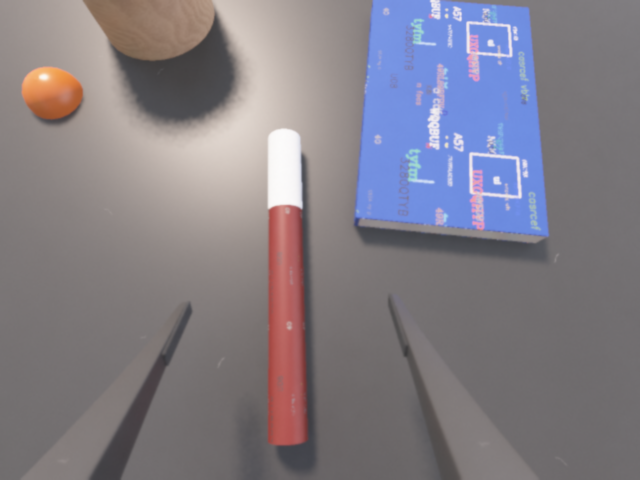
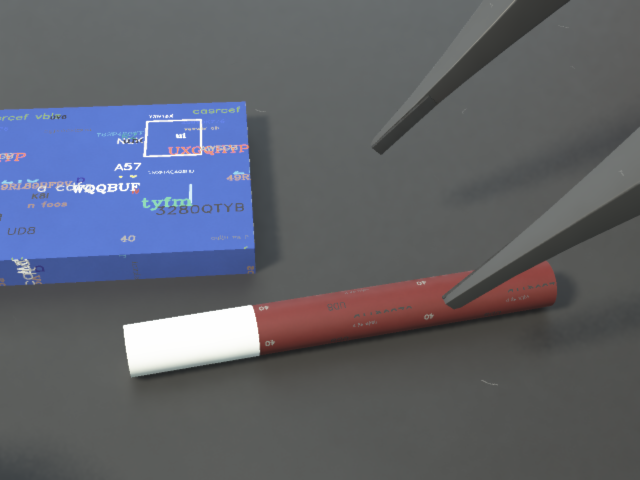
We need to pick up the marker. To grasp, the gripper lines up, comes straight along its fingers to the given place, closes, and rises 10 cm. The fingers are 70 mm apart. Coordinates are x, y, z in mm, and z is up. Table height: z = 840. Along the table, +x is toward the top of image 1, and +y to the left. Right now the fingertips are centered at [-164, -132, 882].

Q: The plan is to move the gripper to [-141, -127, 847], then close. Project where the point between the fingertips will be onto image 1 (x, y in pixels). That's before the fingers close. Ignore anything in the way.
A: [285, 264]

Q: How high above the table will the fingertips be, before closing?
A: 7 mm

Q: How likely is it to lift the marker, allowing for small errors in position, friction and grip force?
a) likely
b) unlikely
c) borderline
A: a
